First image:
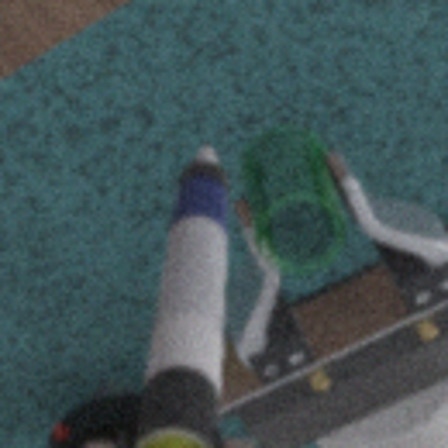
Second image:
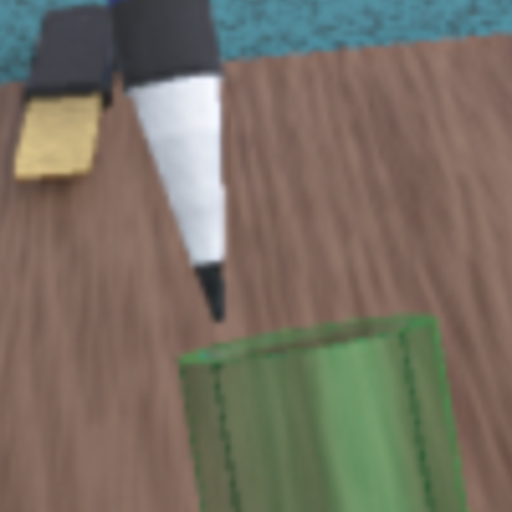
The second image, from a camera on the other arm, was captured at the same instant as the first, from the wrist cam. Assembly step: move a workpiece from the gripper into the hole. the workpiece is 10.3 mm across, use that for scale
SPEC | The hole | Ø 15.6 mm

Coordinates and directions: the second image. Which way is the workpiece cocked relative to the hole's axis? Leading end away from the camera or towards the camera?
towards

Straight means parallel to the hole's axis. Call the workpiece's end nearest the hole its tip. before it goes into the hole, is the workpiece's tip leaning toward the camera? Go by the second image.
yes

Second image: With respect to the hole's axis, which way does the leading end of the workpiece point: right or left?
right

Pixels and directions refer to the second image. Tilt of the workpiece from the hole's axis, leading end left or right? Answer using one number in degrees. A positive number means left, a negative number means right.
-2.0

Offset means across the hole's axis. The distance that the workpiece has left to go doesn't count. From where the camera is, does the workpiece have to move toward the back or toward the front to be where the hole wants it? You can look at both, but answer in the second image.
front
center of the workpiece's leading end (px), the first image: [207, 143]
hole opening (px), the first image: [300, 234]
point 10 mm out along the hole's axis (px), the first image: [305, 255]
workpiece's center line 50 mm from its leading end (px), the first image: [197, 238]
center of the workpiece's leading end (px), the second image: [219, 321]
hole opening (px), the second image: [307, 338]
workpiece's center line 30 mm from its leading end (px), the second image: [163, 26]
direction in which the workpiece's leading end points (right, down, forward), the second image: [0.19, 0.98, -0.10]
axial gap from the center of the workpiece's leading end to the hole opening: 0.2 mm
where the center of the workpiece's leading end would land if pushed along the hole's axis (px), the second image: [219, 323]
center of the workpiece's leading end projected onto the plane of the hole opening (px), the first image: [207, 143]

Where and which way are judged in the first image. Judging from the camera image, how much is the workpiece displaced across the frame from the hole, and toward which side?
17.5 mm toward the left
